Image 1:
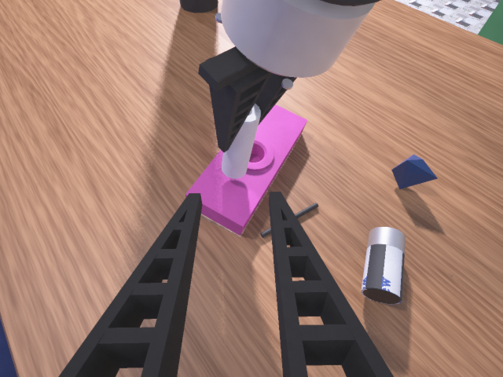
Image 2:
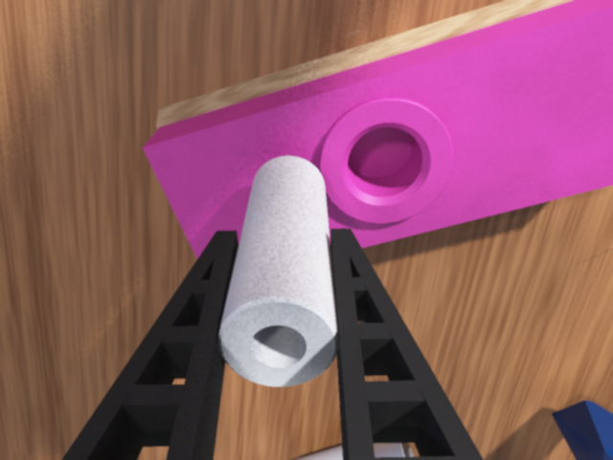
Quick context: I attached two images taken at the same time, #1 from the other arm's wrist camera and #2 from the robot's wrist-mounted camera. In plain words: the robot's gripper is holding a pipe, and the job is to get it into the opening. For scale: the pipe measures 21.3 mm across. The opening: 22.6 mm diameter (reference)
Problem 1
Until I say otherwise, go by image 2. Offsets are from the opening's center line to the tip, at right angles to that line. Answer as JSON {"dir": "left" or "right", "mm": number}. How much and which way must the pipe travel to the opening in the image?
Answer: {"dir": "right", "mm": 29.3}
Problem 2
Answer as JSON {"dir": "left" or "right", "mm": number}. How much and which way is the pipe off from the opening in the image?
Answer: {"dir": "left", "mm": 29.3}
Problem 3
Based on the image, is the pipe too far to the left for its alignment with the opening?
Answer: Yes
